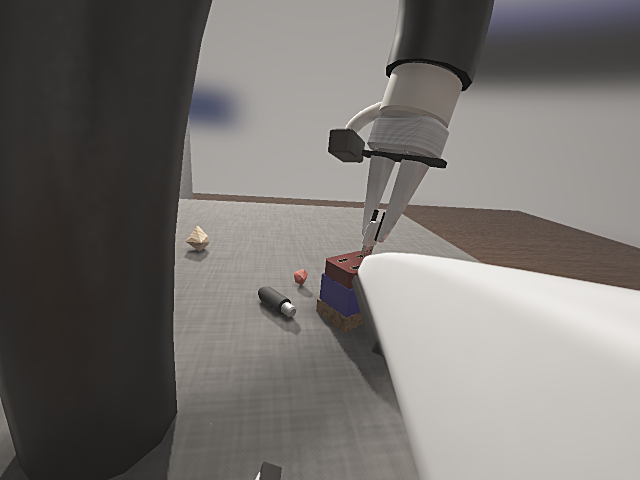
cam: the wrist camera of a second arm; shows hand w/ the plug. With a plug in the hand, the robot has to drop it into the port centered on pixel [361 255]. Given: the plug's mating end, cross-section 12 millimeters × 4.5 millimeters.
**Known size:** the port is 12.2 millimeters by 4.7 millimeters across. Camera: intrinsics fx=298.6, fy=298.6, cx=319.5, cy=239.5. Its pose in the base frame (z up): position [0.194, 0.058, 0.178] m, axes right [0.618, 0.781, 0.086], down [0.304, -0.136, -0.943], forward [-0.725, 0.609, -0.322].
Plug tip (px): (365, 254)
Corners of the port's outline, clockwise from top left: (356, 256), (363, 254), (367, 255), (359, 257)
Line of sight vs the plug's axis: 66°
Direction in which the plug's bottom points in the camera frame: [-0.21, 0.89, 0.41]
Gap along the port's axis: 7.0 mm
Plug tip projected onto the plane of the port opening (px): (364, 260)

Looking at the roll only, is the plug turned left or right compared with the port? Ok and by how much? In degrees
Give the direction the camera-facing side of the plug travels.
Can't tell exactly from this view: somewhere between 24° left and 16° right. I'd look again from closer, or from another side.

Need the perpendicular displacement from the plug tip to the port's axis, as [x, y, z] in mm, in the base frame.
[-11.6, 7.3, 0.0]

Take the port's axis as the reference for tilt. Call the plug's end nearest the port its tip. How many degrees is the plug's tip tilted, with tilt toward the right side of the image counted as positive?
-8°

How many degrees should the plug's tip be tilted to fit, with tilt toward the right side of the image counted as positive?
8°

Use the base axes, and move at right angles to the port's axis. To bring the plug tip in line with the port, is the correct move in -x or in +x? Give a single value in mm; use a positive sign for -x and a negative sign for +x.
11.6

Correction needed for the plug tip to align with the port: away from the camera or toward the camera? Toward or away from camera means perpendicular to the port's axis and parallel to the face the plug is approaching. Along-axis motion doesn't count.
Away

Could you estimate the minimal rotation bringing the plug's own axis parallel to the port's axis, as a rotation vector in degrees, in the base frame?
[2, -9, 0]

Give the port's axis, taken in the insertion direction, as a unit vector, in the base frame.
[0.00, 0.00, -1.00]
